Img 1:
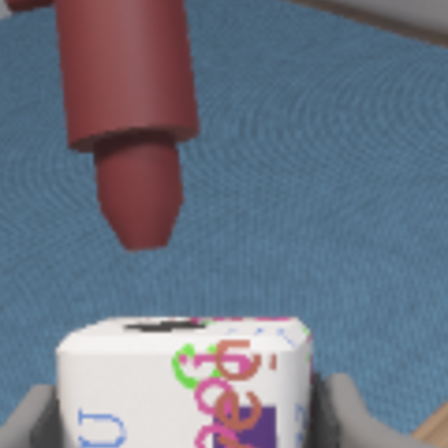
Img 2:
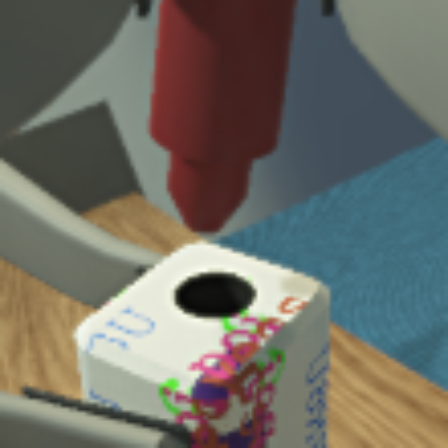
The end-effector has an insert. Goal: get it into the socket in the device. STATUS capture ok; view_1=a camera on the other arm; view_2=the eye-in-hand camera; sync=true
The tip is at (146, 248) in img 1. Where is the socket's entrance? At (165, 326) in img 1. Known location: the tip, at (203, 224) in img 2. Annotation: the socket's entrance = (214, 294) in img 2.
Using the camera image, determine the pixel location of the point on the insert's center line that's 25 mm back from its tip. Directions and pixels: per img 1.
(122, 27)
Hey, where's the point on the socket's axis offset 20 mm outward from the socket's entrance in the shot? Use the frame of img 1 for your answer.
(160, 144)
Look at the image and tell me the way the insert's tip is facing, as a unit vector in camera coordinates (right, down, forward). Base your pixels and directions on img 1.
[0.11, 0.99, -0.07]
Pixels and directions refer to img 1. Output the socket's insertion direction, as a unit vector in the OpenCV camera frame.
[0.03, 1.00, 0.04]
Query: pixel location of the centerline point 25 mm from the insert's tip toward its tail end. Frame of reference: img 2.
(225, 26)
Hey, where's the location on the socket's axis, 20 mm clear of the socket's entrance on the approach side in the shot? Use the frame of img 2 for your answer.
(208, 150)
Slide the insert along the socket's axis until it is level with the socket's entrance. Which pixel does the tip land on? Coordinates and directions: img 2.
(206, 283)
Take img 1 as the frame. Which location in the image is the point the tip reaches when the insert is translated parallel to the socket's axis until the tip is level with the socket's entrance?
(148, 328)
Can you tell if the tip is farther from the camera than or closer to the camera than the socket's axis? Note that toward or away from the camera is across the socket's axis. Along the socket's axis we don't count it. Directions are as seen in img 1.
Closer
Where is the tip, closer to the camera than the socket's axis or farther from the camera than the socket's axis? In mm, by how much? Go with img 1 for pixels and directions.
Closer, 1.7 mm
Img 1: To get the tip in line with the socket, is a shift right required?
Yes
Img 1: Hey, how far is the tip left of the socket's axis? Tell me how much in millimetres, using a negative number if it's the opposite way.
1.8
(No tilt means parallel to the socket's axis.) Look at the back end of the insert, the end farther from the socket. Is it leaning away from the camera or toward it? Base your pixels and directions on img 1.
Away
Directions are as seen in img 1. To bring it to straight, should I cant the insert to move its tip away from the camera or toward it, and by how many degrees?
Tip away from the camera, 6°
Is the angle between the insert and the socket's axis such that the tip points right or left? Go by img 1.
Right
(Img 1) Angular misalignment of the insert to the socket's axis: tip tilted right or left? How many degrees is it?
Right, 5°
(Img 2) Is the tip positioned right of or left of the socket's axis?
Left
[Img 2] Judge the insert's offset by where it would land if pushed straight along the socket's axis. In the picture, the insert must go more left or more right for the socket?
More right
